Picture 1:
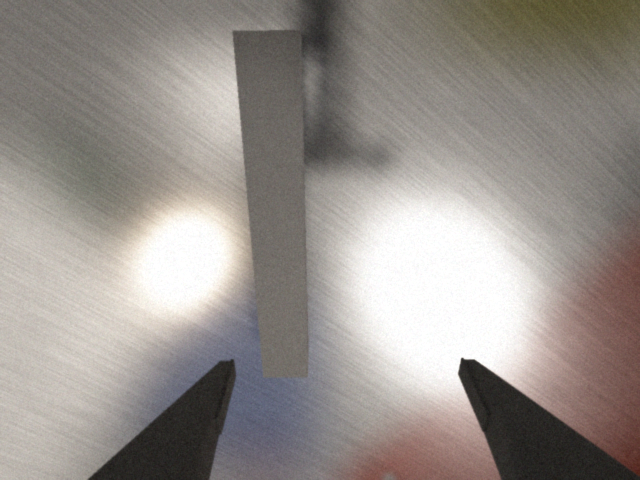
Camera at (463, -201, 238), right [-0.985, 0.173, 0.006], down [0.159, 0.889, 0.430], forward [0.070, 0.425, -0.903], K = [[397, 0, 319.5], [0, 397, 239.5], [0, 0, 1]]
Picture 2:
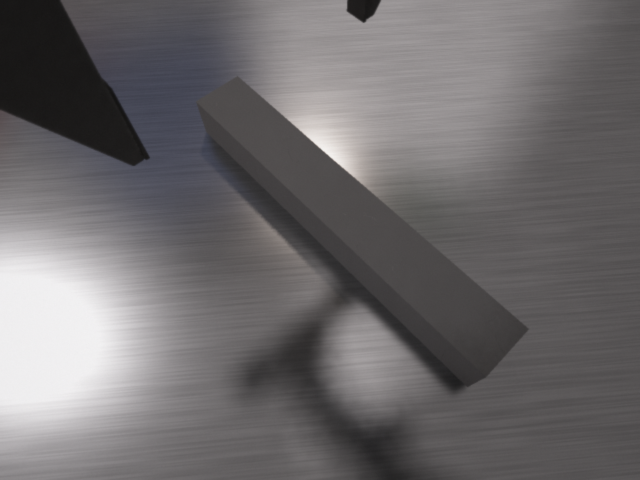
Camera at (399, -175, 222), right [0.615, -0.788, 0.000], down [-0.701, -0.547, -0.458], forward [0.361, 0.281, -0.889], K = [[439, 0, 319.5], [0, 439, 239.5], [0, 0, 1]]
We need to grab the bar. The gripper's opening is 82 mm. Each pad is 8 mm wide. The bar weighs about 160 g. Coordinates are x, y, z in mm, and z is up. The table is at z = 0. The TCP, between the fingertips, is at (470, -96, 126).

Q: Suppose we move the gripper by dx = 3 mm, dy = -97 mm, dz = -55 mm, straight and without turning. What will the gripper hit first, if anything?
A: Nothing

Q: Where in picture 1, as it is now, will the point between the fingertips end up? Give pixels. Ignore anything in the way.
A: (294, 76)

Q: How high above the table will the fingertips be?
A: 71 mm
